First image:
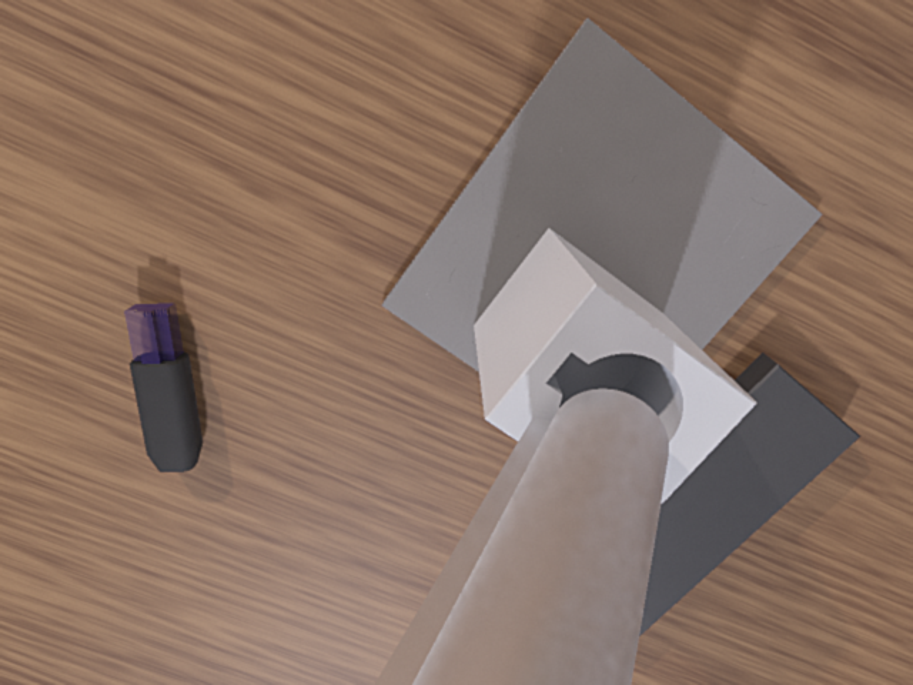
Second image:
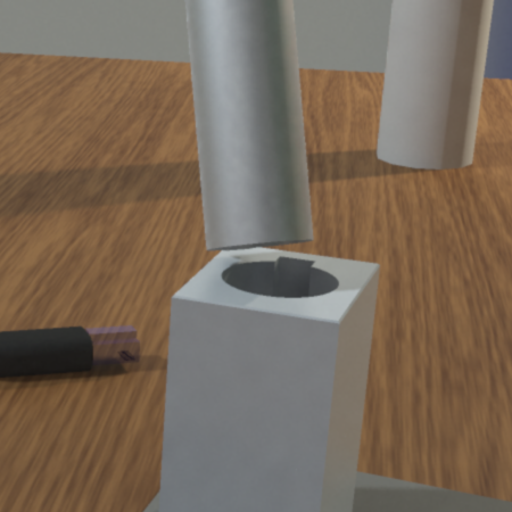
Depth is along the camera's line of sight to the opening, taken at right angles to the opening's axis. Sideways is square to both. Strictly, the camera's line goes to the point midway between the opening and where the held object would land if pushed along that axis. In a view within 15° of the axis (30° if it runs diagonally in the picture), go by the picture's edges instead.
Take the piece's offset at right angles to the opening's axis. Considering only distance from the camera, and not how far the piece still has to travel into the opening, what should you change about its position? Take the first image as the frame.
Move it closer to the camera

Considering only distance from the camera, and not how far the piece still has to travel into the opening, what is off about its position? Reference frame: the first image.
It is too far from the camera

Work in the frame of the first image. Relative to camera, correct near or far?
Near

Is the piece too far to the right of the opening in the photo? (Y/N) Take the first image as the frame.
N

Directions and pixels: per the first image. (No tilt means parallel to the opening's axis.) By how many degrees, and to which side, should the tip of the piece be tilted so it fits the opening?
19° to the left

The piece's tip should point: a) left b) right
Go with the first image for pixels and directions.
a

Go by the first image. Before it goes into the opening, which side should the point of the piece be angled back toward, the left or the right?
It should be angled back toward the left.

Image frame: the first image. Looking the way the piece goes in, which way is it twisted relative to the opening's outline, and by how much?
Counterclockwise, 36°

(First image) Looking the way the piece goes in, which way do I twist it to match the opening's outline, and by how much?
Clockwise, 36°
